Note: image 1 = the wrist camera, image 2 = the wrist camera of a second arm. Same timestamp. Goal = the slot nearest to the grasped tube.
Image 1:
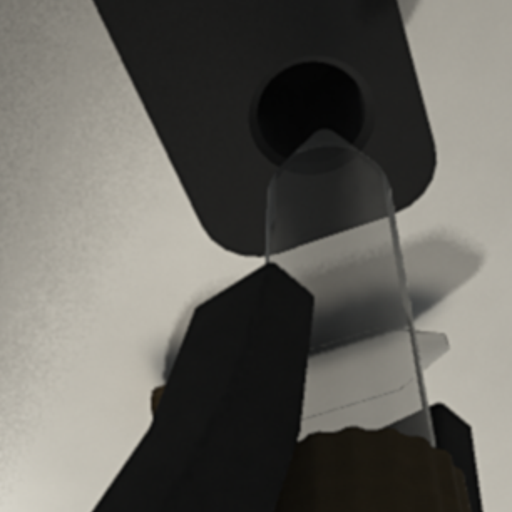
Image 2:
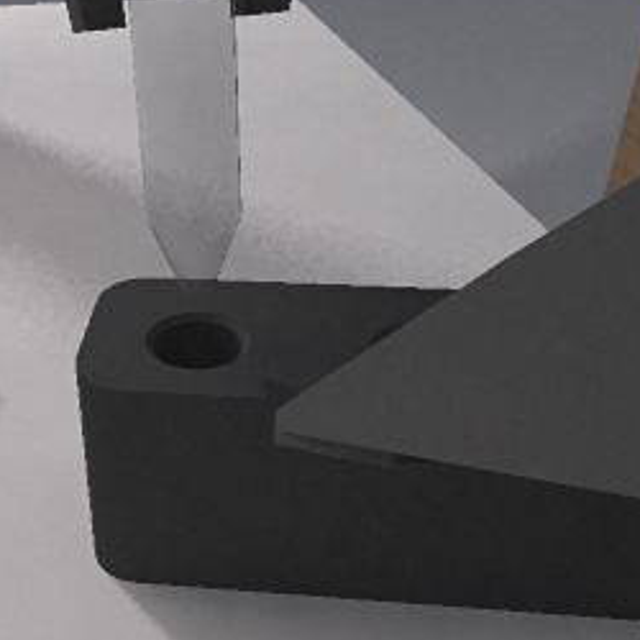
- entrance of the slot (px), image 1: [312, 117]
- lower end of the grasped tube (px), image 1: [324, 141]
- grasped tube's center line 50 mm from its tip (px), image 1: [342, 366]
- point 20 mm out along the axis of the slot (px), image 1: [328, 172]
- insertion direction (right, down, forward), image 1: [-0.17, -0.57, 0.81]
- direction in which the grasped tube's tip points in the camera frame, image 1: [-0.08, -0.64, 0.76]
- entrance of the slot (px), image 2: [197, 339]
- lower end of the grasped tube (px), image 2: [198, 296]
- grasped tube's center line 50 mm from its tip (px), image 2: [183, 27]
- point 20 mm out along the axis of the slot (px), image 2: [197, 251]
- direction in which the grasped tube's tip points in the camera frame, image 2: [0.07, 0.88, 0.47]
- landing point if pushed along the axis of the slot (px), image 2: [198, 341]
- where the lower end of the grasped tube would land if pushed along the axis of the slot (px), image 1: [316, 114]
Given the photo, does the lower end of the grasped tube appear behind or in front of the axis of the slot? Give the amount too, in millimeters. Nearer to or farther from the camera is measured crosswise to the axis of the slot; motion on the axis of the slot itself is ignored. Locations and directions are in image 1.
in front, 0.4 mm
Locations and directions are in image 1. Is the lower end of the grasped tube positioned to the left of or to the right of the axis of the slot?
right
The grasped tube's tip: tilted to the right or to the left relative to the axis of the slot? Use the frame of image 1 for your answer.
right
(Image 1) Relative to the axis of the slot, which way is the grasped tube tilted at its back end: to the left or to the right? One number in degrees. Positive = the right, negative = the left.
-6
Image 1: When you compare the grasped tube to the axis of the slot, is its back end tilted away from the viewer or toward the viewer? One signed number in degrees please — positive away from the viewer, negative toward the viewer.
4
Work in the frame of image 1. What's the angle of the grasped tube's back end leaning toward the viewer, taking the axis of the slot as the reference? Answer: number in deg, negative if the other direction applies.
-4
